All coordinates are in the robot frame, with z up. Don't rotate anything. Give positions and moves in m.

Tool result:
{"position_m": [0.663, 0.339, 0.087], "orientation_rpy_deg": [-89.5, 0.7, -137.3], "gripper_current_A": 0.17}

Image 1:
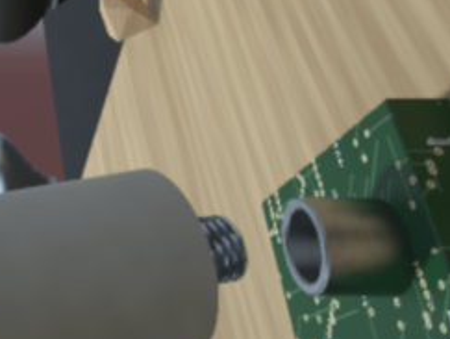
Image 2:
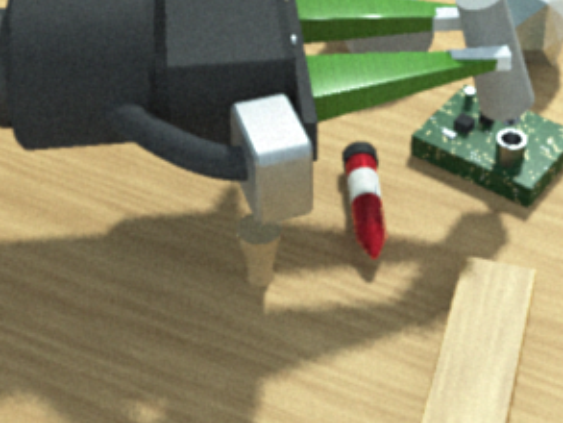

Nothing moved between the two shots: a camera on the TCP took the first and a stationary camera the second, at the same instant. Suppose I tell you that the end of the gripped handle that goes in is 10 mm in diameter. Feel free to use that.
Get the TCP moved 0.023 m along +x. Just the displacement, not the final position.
[0.023, 0.000, 0.000]
